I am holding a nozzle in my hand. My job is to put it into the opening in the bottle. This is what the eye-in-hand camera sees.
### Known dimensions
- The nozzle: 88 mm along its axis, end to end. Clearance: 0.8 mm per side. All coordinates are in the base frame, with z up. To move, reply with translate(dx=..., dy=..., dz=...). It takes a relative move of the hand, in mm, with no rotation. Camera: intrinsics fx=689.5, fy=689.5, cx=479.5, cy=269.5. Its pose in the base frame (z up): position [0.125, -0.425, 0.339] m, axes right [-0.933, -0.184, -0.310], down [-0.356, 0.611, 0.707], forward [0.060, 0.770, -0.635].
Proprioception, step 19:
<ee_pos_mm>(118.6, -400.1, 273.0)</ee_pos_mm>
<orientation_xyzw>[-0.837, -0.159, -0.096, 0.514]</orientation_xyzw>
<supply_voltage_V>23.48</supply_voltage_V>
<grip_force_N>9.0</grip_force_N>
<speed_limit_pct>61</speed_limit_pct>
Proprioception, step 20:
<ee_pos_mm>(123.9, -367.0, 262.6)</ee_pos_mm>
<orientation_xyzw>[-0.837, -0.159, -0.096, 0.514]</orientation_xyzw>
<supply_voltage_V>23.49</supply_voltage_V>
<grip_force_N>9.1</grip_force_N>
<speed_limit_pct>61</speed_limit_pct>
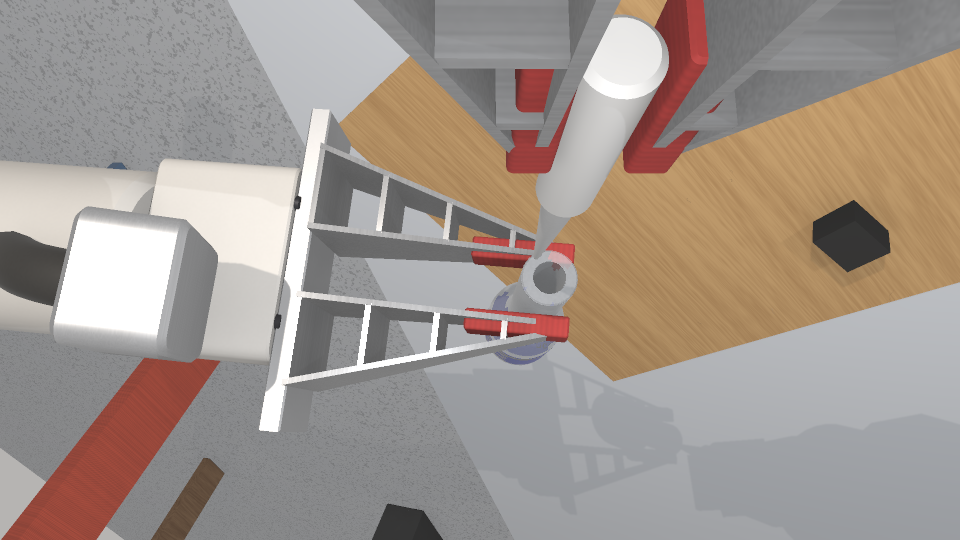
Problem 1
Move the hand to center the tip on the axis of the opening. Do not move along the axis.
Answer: translate(dx=-5.3, dy=-0.8, dz=-1.6)

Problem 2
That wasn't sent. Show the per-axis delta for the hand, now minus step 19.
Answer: (5.3, 33.1, -10.4)
